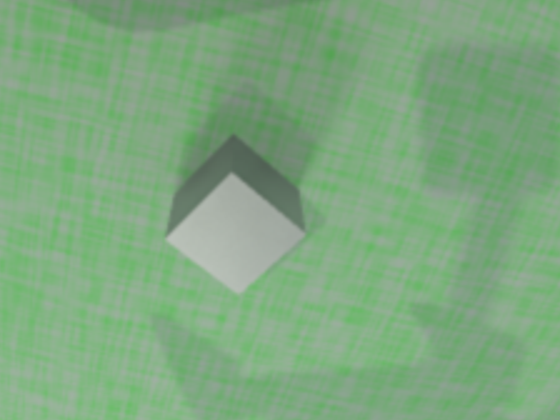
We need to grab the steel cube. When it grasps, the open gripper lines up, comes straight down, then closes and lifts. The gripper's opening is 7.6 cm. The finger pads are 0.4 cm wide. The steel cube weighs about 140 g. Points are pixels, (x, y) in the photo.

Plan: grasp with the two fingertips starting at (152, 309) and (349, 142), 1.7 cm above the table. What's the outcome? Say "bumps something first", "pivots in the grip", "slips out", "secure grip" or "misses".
secure grip
